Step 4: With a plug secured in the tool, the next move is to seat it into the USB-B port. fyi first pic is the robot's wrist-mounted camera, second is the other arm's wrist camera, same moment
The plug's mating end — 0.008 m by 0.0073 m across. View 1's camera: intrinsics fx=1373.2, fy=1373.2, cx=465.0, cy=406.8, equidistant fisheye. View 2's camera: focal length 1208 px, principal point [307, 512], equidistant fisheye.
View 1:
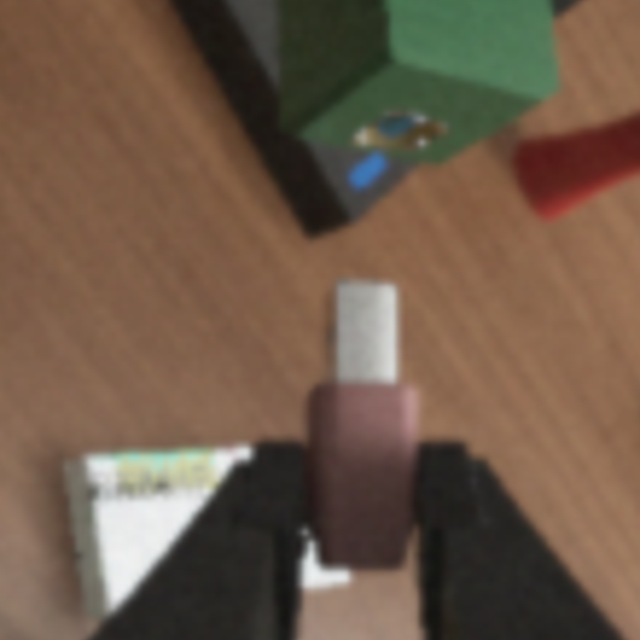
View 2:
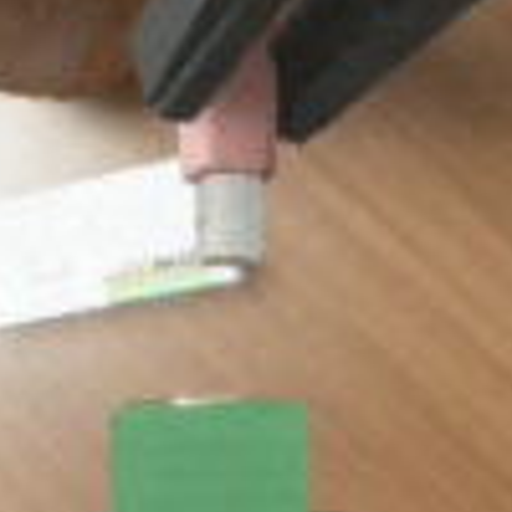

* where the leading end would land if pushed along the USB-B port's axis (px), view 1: [352, 146]
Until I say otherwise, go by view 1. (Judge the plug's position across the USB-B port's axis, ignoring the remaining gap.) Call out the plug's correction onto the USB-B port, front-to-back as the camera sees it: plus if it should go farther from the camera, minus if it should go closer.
-3.2 mm
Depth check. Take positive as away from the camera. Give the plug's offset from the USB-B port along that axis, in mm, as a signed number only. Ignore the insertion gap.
+3.2
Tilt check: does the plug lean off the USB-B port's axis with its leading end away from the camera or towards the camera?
towards
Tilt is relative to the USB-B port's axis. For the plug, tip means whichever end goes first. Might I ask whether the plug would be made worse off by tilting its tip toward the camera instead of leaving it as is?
Yes
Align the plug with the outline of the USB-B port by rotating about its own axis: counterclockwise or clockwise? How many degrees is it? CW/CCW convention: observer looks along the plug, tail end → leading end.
Can't tell exactly from this view: probably between 35 degrees clockwise and 1 degree counterclockwise. I'd look again from closer, or from another side.
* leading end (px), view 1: [360, 289]
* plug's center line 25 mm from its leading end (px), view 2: [227, 91]
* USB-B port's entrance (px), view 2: [203, 399]
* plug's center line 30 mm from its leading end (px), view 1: [359, 543]
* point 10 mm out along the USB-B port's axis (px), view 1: [407, 208]
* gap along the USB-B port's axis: 0.0186 m
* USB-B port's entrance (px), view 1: [401, 132]
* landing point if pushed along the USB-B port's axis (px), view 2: [228, 397]
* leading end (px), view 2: [226, 263]
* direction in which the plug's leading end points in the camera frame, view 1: [-0.01, -0.99, 0.16]
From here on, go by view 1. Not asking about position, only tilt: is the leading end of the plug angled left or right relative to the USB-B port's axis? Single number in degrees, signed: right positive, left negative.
4
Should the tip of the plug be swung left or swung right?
It should be swung left.
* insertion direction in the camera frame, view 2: [0.01, 0.99, 0.12]
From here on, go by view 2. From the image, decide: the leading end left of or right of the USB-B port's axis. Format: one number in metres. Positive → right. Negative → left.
0.0033
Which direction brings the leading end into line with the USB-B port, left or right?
left
